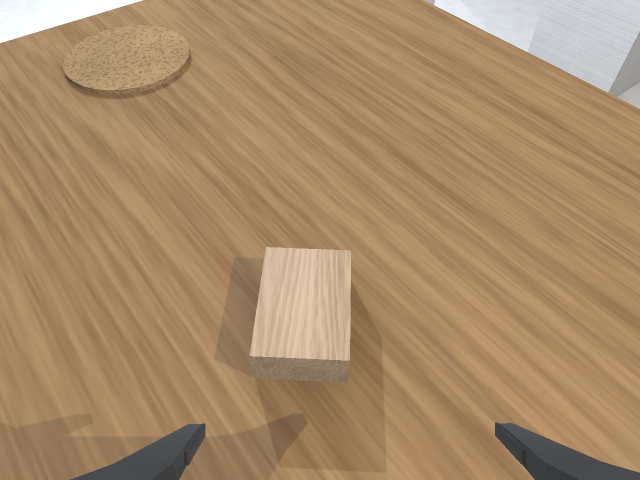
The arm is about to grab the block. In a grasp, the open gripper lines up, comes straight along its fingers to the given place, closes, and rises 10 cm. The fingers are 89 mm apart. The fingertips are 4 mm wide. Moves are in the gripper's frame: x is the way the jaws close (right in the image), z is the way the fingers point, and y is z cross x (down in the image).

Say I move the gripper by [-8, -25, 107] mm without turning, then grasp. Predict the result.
It's held firmly, and lifts cleanly.

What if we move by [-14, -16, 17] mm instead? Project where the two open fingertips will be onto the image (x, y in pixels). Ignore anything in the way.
[175, 362] and [435, 362]

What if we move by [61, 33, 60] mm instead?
[380, 453] and [587, 453]

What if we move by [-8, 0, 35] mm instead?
[204, 394] and [440, 393]

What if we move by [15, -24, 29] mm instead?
[264, 332] and [507, 332]
